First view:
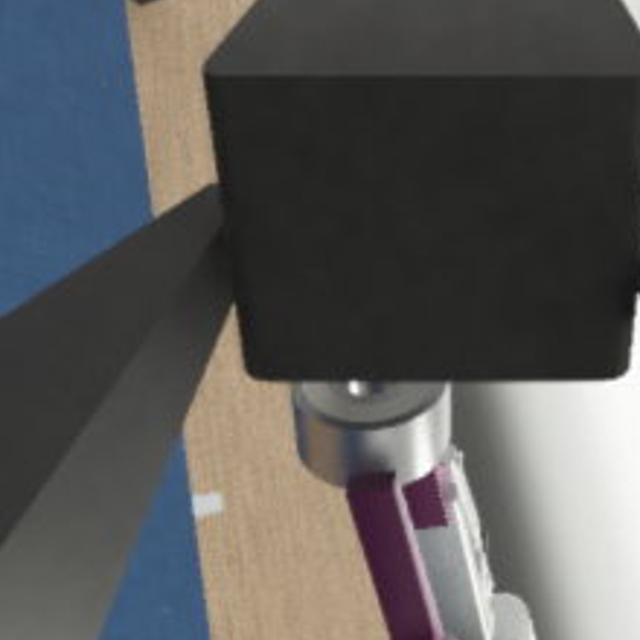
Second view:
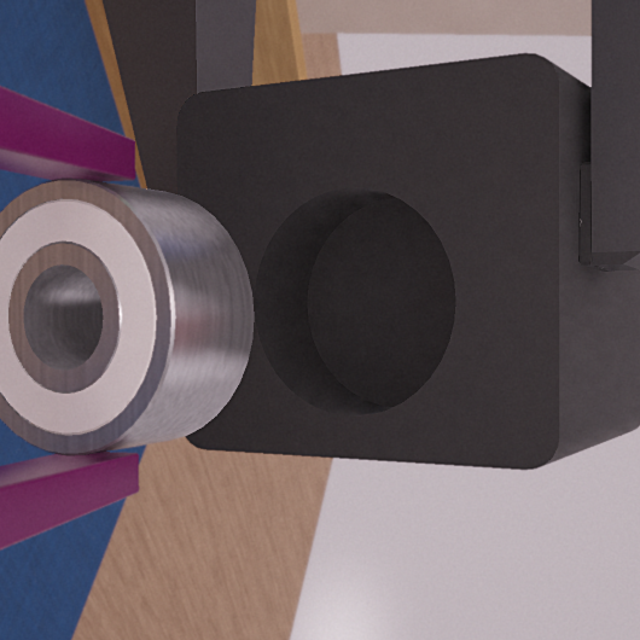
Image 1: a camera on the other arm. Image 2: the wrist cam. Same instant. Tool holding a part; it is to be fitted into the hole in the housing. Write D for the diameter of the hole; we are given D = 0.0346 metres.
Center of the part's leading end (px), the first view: (370, 375)
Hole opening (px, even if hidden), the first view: (441, 268)
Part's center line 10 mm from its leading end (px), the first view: (372, 411)
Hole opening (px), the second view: (350, 302)
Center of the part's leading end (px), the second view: (149, 316)
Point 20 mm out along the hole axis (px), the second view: (280, 300)
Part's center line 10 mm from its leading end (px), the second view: (98, 317)
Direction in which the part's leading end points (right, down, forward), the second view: [0.47, -0.03, 0.88]
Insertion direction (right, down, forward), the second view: [0.46, -0.03, 0.89]
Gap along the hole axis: 28 mm
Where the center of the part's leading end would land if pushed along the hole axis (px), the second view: (263, 316)
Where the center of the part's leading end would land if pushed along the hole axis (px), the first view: (363, 262)

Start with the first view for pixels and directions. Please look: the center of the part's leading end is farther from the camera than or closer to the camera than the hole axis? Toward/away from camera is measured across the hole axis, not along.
Farther

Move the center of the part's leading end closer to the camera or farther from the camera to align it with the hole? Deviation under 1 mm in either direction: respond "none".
Closer

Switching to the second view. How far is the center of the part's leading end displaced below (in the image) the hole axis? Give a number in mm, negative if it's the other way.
2

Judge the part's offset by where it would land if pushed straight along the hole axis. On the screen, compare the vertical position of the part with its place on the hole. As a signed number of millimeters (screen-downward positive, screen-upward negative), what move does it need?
-2 mm

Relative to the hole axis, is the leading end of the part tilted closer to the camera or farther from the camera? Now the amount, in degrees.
0 degrees
